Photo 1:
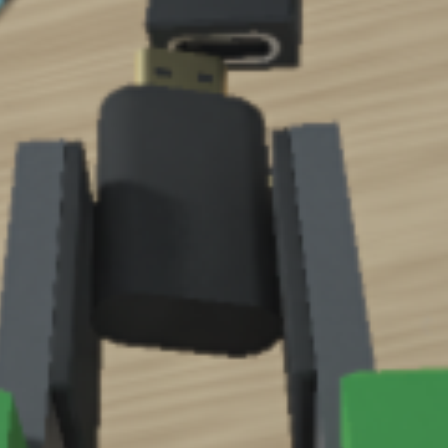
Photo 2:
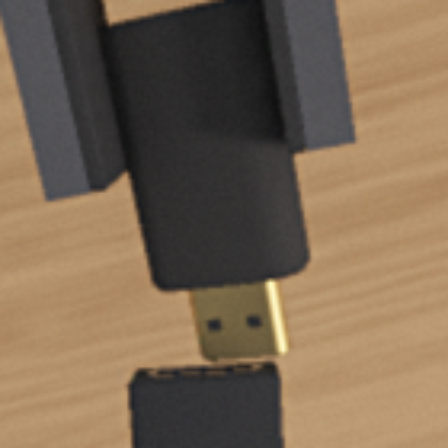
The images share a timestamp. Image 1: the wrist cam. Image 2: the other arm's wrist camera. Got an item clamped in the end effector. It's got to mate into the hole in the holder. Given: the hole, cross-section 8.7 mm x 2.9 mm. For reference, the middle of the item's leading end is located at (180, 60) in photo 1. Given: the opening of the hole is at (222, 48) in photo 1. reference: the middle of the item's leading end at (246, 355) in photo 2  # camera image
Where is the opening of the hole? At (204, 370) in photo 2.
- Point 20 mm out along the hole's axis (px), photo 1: (206, 244)
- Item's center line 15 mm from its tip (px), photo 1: (183, 185)
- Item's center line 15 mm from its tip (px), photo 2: (212, 184)
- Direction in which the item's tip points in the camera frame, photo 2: [0.20, 0.92, 0.34]
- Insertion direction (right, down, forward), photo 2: [0.07, 0.98, 0.20]
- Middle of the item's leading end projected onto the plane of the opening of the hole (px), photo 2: (246, 367)
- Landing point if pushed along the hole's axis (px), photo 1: (181, 50)
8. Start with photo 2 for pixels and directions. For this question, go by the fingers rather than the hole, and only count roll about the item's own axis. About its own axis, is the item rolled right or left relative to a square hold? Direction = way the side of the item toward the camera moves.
Left
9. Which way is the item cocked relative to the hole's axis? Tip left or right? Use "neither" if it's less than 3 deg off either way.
Right
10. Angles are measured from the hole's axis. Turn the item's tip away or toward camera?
toward
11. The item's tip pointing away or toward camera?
away
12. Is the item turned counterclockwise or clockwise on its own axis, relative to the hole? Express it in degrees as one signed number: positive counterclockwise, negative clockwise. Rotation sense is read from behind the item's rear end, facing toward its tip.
-21
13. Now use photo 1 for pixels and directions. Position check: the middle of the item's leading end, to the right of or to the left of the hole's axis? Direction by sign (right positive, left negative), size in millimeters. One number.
-4
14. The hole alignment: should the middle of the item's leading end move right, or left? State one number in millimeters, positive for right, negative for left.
4
